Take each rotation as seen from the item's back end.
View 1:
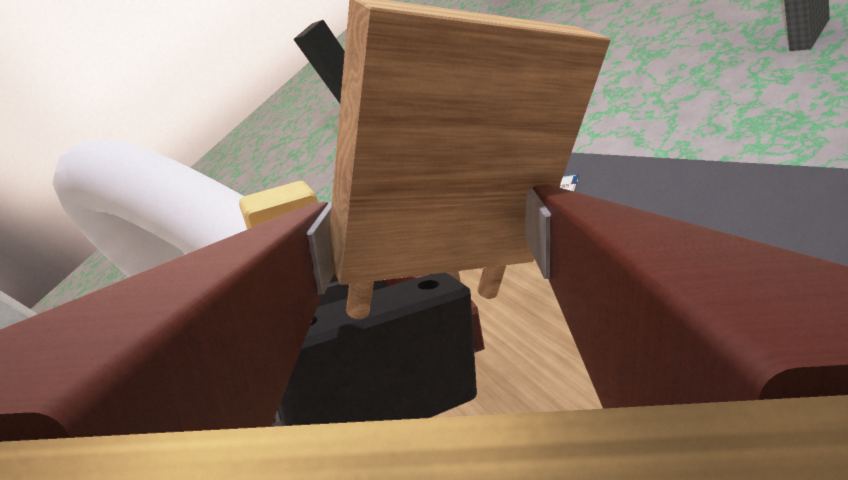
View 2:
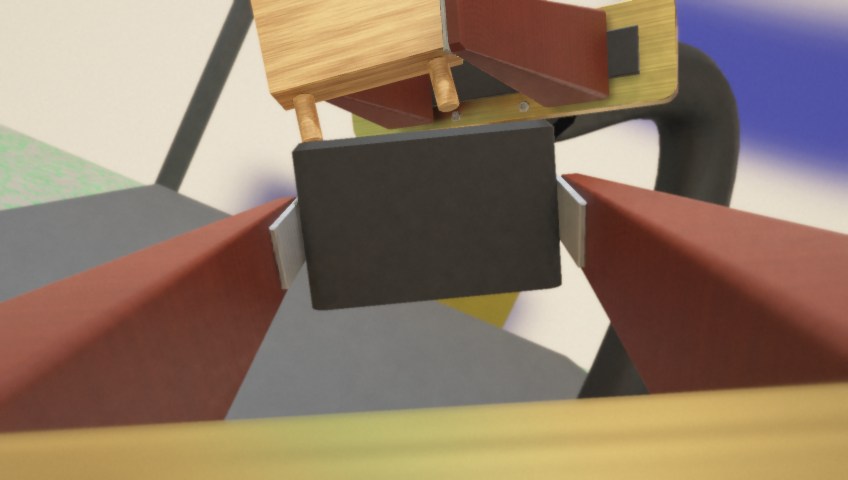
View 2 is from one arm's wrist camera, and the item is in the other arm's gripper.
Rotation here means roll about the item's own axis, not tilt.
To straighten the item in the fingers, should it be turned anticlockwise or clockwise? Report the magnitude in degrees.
24° clockwise

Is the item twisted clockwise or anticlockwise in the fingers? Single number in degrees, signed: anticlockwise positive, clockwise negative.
24
